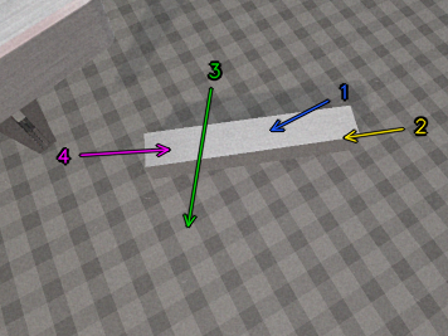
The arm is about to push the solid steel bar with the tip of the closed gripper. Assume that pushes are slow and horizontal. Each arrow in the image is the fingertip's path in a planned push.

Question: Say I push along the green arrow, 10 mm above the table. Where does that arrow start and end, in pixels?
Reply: From [211, 88] to [188, 225]

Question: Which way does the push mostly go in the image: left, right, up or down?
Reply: down

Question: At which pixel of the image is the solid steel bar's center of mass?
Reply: [252, 141]

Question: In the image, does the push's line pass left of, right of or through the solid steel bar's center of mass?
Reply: Left of it

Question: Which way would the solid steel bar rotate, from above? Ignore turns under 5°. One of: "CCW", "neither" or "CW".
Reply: CCW
